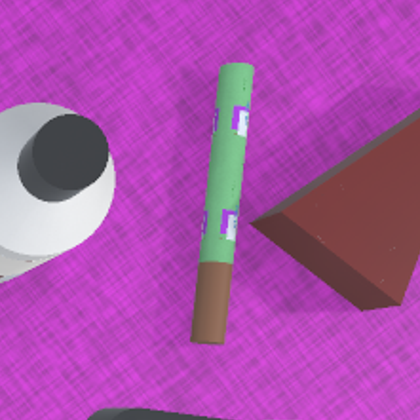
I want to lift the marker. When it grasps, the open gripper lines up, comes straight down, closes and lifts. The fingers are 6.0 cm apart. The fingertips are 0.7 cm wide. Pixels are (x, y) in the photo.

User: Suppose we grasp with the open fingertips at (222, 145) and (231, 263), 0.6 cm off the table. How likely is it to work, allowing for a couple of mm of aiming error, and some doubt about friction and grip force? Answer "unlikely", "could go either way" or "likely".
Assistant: unlikely
